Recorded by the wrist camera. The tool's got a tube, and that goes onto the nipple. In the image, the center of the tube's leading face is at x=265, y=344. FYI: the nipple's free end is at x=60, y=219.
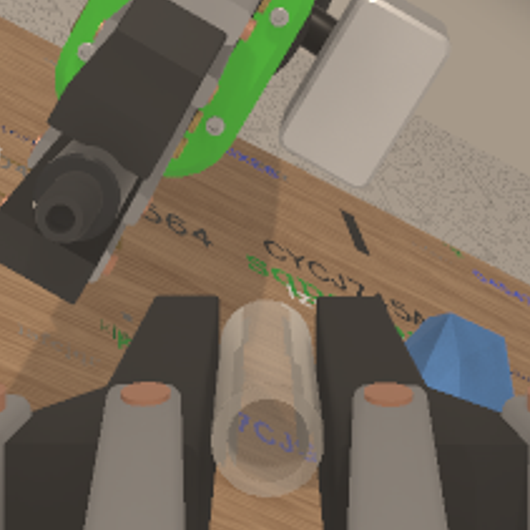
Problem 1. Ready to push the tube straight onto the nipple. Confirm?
No. Move the tube 32.4 mm to the left and 5.1 mm nearer to the camera. Then slide it straight on.
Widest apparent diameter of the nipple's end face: 46 px
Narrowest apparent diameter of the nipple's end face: 46 px
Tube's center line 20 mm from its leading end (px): x=267, y=401
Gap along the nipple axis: 11.7 mm
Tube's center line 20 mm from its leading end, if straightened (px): x=267, y=401
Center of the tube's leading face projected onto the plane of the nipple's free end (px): x=265, y=317
